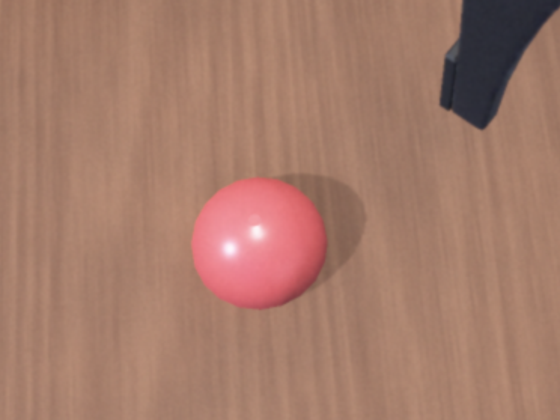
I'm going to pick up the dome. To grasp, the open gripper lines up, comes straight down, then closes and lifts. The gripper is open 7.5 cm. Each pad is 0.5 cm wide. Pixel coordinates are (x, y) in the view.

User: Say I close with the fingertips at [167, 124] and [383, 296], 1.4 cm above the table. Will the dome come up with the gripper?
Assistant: No
